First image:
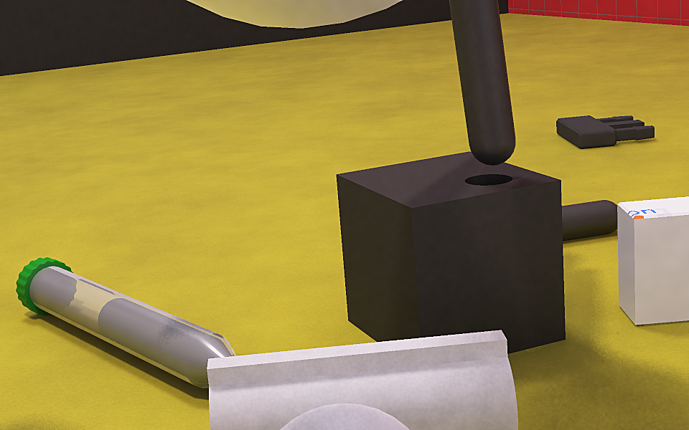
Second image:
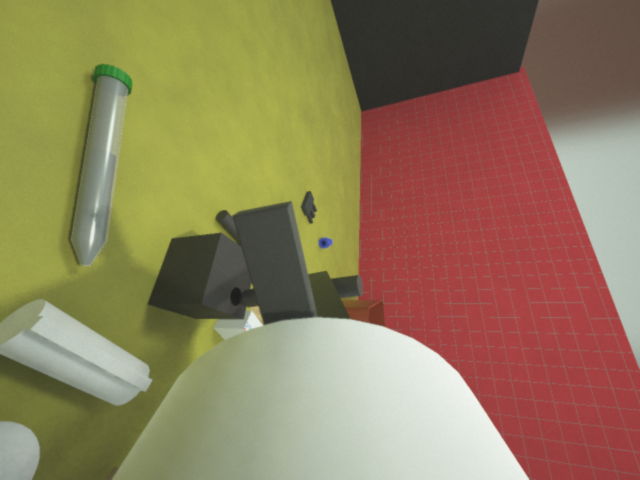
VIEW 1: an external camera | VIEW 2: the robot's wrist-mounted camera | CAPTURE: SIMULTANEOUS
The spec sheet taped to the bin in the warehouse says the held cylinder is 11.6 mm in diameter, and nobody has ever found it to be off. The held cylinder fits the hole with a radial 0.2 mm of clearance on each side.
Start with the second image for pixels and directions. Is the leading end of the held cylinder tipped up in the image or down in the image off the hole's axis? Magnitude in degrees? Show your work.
Leading end at (242, 298)
50 mm back along its center line: (310, 291)
If it were straight, that would be at (312, 298)
The difference has a component of 6.9 px up in the image
At about 1.73 px/mm, that's 6.9 / 1.73 = 4.0 mm
Its tail end leans asin(4.0 / 50) = 5° that way, so its leading end points down in the image
Final answer: down, 5°
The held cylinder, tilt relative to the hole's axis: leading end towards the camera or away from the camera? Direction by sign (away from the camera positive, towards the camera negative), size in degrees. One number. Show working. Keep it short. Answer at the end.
Leading end at (242, 298)
50 mm back along its center line: (310, 291)
If it were straight, that would be at (312, 298)
The difference has a component of 1.4 px towards the camera
At about 0.65 px/mm, that's 1.4 / 0.65 = 2.2 mm
Its tail end leans asin(2.2 / 50) = 3° that way, so its leading end points away from the camera
Final answer: 3
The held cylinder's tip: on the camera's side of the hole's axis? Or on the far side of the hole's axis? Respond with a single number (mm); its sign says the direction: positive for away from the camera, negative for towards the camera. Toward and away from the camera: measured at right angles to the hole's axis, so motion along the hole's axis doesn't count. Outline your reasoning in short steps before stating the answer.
The second image: leading end at (242, 298), hole at (236, 296)
The first image: leading end at (495, 164), hole at (488, 179)
Let g be the gap along the axis, d the offset away from the second image's camera, and s the offset downward in the second image
s ≈ 1.7 mm
In the second image it looks 3.7 mm out along the axis: 0.79 g + 0.61 d = 3.7
In the first image it looks 1.9 mm across the axis (right is positive): 0.69 d + 0.72 s = 1.9
Solving: g = 3.9 mm, d = 1.0 mm
Final answer: 1.0
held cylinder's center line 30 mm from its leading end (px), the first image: (479, 44)
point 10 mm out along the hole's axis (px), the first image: (486, 140)
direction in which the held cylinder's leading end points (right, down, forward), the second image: [-0.91, 0.17, 0.37]
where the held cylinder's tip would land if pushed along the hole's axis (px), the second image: (237, 299)
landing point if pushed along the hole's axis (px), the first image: (496, 179)
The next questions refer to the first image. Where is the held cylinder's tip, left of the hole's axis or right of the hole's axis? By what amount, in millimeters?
right, 1.9 mm
